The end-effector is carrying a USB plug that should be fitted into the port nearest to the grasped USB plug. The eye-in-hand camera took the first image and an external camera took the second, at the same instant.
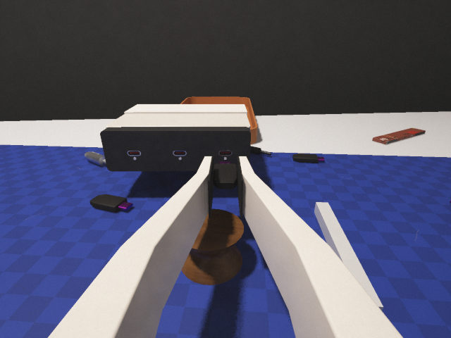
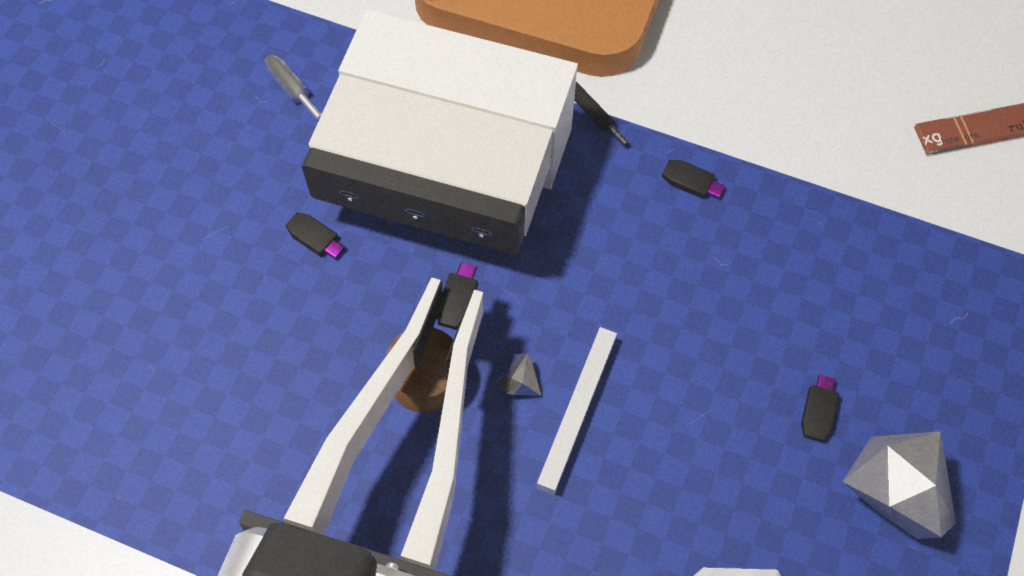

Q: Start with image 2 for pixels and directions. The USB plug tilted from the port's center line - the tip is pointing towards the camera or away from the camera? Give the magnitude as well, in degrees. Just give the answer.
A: away, 0.2°
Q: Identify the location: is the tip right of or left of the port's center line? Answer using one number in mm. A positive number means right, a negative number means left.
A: -0.1
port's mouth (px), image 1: (225, 153)
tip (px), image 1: (225, 163)
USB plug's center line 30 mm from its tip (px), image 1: (225, 184)
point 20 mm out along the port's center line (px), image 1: (225, 164)
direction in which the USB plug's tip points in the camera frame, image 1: [-0.01, -0.41, 0.91]
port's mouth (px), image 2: (481, 231)
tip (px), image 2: (468, 265)
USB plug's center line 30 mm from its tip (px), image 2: (448, 322)
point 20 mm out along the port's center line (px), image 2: (468, 268)
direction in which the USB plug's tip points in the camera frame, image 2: [0.29, -0.86, 0.41]
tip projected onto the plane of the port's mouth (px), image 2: (481, 231)
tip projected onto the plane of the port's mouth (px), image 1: (225, 153)
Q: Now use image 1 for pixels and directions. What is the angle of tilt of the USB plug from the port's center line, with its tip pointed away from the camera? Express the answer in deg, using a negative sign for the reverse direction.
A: 0.2
